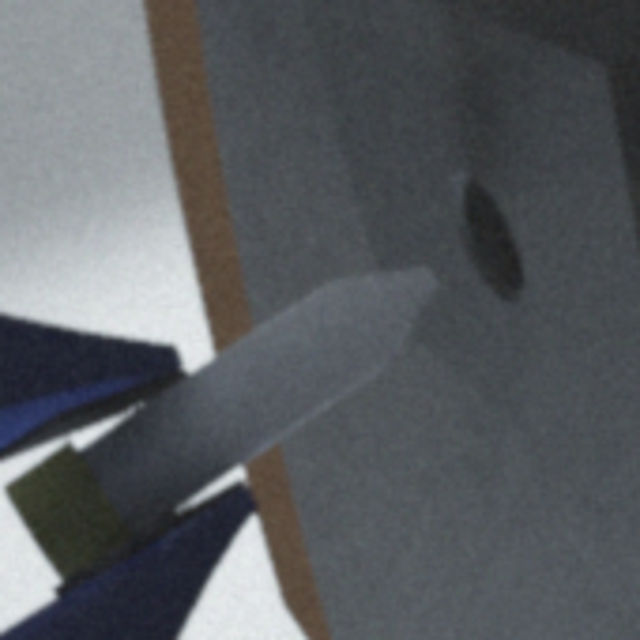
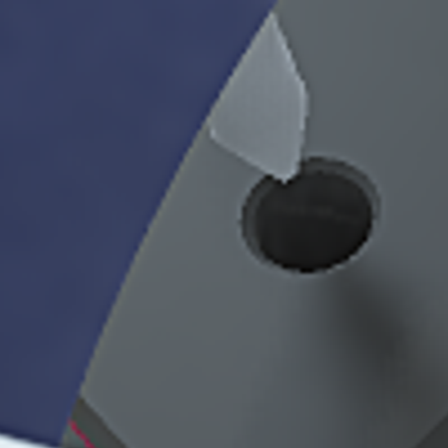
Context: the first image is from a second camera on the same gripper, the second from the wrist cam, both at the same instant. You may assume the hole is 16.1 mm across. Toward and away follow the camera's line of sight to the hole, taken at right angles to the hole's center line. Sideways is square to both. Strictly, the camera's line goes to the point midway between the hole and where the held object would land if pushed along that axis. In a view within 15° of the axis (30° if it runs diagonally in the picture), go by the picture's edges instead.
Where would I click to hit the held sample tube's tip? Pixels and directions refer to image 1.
(430, 277)

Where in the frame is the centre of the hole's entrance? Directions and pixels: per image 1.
(485, 238)

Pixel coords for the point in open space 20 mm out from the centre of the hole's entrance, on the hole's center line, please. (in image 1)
(350, 305)

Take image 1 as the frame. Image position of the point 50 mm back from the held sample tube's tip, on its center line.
(97, 501)

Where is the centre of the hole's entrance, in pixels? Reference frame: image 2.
(310, 214)

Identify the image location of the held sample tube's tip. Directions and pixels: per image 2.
(285, 170)

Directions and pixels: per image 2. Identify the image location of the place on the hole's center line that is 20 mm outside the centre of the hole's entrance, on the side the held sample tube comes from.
(278, 113)

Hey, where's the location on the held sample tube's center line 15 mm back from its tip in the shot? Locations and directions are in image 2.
(247, 89)

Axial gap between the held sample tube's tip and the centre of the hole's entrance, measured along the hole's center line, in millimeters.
9.0 mm

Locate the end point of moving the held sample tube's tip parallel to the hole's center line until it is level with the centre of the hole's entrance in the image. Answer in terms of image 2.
(300, 213)

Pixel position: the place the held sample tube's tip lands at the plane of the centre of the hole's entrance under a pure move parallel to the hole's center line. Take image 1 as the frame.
(490, 247)

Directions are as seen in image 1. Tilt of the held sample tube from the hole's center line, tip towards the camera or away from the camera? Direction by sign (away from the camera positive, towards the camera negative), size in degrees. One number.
1

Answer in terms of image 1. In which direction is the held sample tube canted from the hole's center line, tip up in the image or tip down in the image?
Up
